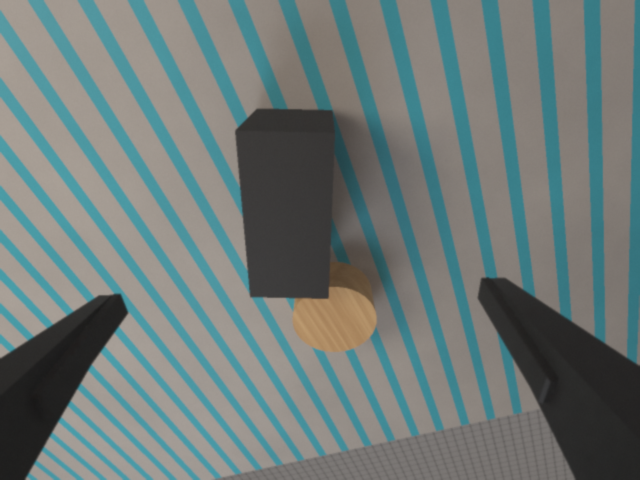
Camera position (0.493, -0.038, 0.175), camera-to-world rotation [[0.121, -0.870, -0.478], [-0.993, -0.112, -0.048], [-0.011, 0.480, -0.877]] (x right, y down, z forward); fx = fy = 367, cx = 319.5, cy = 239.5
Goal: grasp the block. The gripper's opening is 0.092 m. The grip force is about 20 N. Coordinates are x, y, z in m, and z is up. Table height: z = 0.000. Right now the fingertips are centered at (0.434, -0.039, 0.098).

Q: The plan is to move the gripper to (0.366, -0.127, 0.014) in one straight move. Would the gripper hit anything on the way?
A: Yes.
